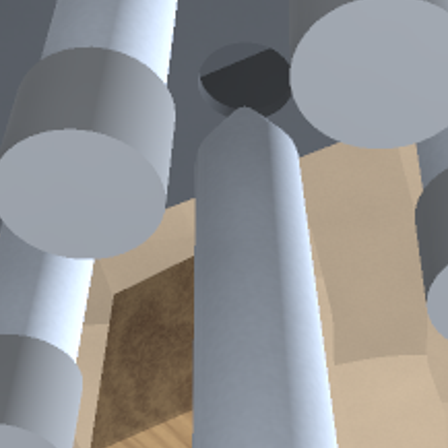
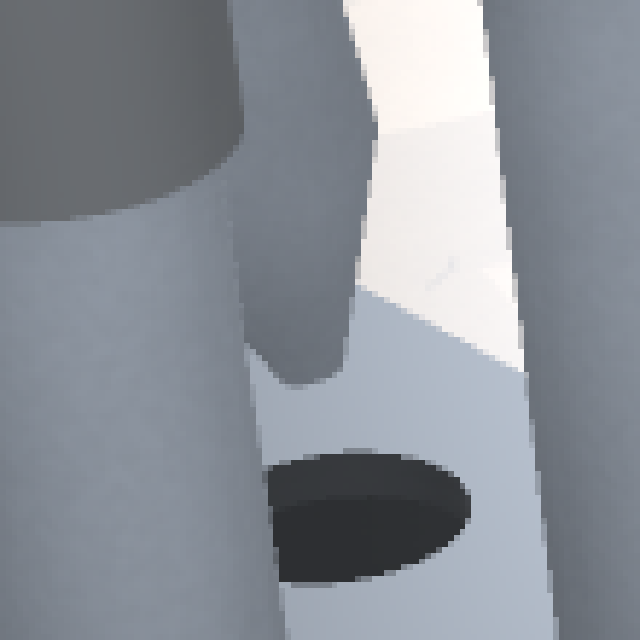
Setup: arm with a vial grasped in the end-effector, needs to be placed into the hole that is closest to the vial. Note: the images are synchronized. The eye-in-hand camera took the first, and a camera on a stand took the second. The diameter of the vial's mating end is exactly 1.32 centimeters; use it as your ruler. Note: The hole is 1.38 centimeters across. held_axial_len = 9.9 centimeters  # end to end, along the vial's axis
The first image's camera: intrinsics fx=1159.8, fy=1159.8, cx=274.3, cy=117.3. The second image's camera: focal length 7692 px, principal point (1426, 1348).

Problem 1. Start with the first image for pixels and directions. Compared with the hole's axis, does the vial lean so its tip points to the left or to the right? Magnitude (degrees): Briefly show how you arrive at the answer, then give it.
Tip at (244, 117)
50 mm back along its center line: (259, 366)
If it were straight, that would be at (233, 414)
The difference has a component of 24.2 px to the right
At about 9.86 px/mm, that's 24.2 / 9.86 = 2.5 mm
Its rear end leans asin(2.5 / 50) = 3° that way, so its tip points to the left
=> 3° left
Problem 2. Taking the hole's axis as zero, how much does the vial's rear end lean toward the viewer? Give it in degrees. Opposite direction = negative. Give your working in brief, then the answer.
Tip at (244, 117)
50 mm back along its center line: (259, 366)
If it were straight, that would be at (233, 414)
The difference has a component of 44.4 px toward the viewer
At about 6.36 px/mm, that's 44.4 / 6.36 = 7.0 mm
Its rear end leans asin(7.0 / 50) = 8° that way, so its tip points away from the viewer
=> 8
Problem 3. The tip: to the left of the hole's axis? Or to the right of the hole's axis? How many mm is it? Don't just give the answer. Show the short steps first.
Tip at (244, 117), hole at (246, 82)
Gap along the axis ≈ 8.4 mm
Pushed straight in, it lands at (245, 80)
Its miss has a component of 0.5 px to the left
Scale that way ≈ 7.0 px/mm
Offset = 0.5 / 7.0 = 0.1 mm
=> 0.1 mm left
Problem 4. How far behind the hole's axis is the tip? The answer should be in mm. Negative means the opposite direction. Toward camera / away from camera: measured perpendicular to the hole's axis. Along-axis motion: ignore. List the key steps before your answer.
The first image: tip at (244, 117), hole at (246, 82)
The second image: tip at (311, 370), hole at (336, 517)
Let g be the gap along the axis, d the offset away from the first image's camera, and s the offset to the right in the first image
s ≈ -0.1 mm
In the first image it looks 4.8 mm out along the axis: 0.59 g + 0.81 d = 4.8
In the second image it looks 7.4 mm out along the axis: 0.88 g + 0.02 d + 0.47 s = 7.4
Solving: g = 8.5 mm, d = -0.2 mm
=> -0.2
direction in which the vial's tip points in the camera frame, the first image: [-0.05, -0.50, 0.87]
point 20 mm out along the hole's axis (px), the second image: (287, 159)
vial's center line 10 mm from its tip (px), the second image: (257, 191)
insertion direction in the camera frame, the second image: [0.04, 0.82, 0.57]
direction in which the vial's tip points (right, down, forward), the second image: [0.19, 0.81, 0.55]
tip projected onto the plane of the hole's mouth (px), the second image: (331, 518)
